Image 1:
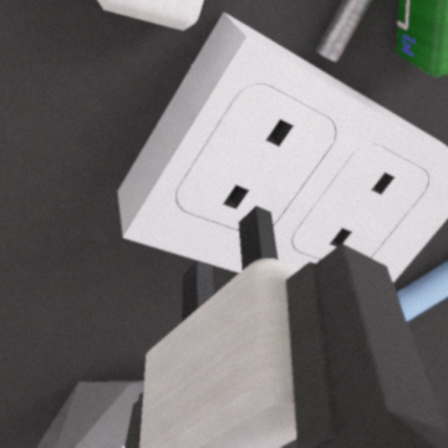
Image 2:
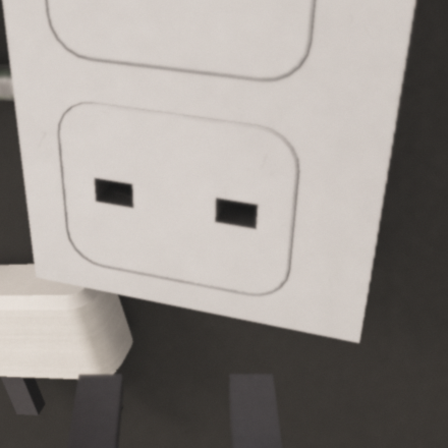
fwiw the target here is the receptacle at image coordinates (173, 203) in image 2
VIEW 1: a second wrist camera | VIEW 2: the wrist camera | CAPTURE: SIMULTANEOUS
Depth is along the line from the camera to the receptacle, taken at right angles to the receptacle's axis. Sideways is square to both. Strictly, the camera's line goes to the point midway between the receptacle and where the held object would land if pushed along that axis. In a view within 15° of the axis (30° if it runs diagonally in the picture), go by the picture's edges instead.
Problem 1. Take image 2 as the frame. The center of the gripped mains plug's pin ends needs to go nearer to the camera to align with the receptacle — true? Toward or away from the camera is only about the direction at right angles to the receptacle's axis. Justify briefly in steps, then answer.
Image 2: leading end at [175, 381], receptacle at [173, 203]
Image 1: leading end at [224, 243], receptacle at [257, 165]
Let g be the gap along the axis, d the offset away from image 2's camera, and s the offset to the right in image 2
s ≈ 13.5 mm
In image 2 it looks 22.2 mm out along the axis: 0.59 g + 0.81 d - 0.07 s = 22.2
In image 1 it looks 10.9 mm out along the axis: 0.59 g - 0.8 d + 0.12 s = 10.9
Solving: g = 27.4 mm, d = 8.6 mm
So: yes
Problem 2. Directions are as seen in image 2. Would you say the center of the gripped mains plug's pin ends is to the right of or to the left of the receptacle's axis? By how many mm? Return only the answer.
13.5 mm right
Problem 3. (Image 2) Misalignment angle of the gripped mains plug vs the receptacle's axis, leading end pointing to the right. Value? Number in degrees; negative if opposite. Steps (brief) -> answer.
Leading end at [175, 381]
10 mm back along its center line: [175, 436]
If it were straight, that would be at [153, 431]
The difference has a component of 21.2 px to the right
At about 7.32 px/mm, that's 21.2 / 7.32 = 2.9 mm
Its tail end leans asin(2.9 / 10) = 17° that way, so its leading end points to the left
So: -17
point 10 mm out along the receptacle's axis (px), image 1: [269, 185]
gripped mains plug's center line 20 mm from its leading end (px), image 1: [229, 330]
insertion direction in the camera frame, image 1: [-0.28, -0.48, 0.83]
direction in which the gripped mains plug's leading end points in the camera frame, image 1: [-0.08, -0.68, 0.73]
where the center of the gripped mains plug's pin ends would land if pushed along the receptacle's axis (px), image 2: [223, 274]
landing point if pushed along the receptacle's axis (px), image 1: [199, 176]
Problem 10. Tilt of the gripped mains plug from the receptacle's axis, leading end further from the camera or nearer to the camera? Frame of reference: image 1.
nearer
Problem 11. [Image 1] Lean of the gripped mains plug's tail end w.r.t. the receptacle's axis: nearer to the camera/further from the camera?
further
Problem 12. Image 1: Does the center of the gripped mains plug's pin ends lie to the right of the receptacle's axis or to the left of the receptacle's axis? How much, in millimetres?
15.2 mm left
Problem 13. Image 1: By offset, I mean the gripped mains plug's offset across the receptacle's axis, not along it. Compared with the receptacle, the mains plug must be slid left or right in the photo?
Right
